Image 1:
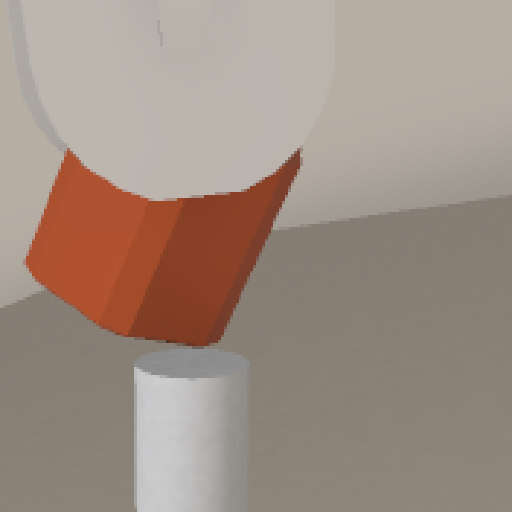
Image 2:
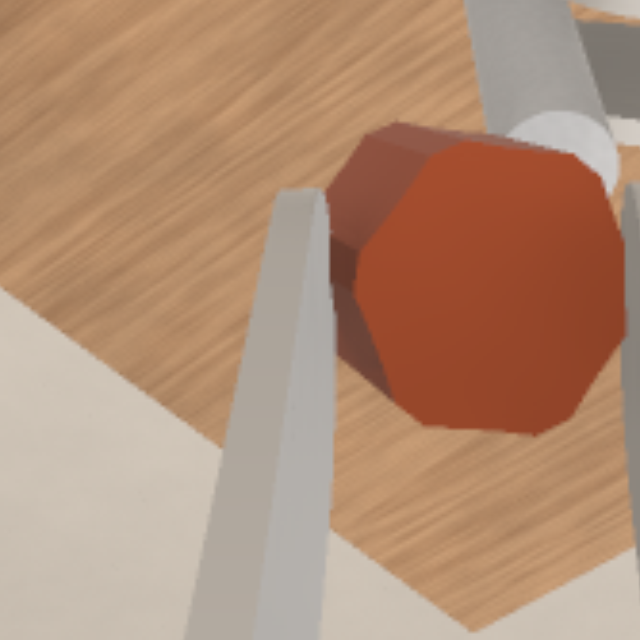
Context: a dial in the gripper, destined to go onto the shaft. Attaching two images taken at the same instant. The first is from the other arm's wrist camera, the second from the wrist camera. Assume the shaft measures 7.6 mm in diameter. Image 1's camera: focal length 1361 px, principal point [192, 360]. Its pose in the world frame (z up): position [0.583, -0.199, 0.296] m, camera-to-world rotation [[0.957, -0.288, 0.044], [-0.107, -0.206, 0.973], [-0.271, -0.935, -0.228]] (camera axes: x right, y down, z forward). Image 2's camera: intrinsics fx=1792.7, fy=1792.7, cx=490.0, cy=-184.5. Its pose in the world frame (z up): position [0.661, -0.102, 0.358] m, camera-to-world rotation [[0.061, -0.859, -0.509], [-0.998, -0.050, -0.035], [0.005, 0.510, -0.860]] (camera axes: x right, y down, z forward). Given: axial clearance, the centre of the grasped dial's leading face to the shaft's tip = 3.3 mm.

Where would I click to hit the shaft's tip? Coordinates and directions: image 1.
[191, 363]

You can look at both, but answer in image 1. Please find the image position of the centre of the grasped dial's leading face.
[126, 290]

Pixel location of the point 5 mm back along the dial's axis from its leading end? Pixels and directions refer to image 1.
[152, 229]

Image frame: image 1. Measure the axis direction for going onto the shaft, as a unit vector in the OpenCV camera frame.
[0.00, 0.96, 0.26]

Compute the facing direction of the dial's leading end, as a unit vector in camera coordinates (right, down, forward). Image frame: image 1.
[-0.38, 0.83, 0.41]

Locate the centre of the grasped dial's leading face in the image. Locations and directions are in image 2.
[425, 250]

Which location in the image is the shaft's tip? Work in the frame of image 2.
[557, 168]

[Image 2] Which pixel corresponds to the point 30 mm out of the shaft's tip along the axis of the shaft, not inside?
[633, 473]

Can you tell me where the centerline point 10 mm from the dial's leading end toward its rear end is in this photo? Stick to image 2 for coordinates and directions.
[476, 275]

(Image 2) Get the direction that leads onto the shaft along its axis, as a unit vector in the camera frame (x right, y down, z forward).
[-0.08, -0.27, 0.96]

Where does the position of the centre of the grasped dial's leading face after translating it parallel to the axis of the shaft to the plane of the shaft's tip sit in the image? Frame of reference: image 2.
[423, 223]

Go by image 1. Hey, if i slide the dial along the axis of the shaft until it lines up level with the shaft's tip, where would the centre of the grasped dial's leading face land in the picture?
[127, 335]

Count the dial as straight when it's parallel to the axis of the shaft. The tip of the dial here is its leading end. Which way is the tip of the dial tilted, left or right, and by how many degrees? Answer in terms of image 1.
Left, 22 degrees

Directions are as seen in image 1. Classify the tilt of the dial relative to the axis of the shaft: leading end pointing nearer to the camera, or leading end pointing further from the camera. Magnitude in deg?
12 degrees further

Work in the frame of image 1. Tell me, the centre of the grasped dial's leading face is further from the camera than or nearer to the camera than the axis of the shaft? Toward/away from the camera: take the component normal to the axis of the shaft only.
Further

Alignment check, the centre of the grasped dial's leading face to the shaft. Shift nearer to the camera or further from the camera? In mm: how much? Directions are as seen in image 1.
7.6 mm nearer

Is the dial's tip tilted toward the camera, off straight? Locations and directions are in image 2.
No.

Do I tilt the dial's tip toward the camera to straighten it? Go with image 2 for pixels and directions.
Yes.
